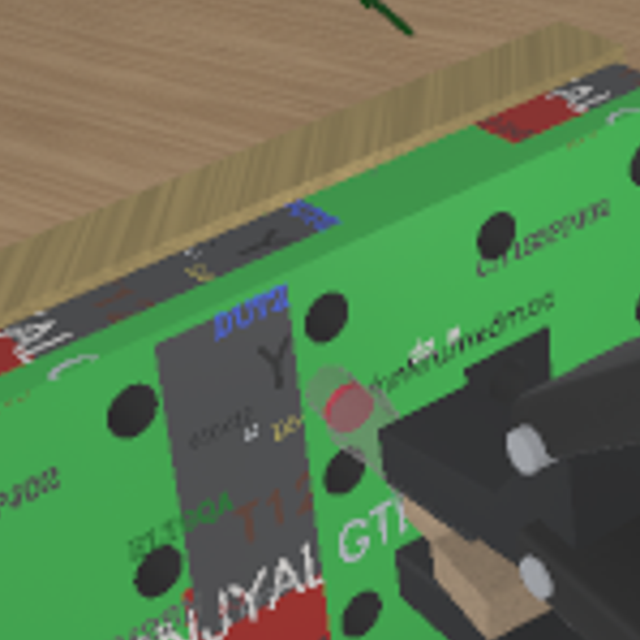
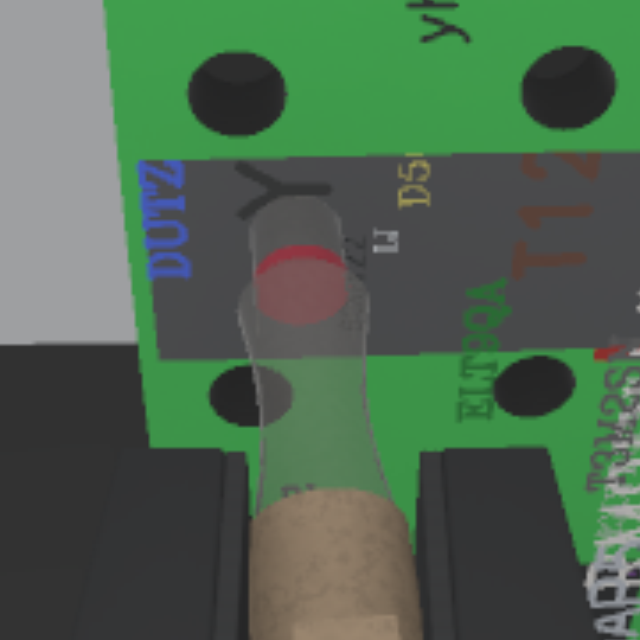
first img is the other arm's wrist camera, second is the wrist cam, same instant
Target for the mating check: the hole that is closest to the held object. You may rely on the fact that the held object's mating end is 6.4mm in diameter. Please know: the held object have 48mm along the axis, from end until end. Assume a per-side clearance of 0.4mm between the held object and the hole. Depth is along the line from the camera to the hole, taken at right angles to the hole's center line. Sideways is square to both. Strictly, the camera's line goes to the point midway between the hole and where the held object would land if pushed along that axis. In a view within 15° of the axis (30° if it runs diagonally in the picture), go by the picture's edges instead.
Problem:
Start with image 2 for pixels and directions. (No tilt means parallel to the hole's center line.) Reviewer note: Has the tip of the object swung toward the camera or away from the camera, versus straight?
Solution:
The tip has swung 6.3° toward the camera.
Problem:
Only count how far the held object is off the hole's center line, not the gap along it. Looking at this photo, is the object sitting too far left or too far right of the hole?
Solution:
It's sitting too far right.
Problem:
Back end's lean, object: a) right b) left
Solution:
a
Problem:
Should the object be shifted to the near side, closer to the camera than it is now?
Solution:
Yes
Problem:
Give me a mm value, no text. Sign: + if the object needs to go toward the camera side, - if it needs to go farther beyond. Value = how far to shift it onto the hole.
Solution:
6
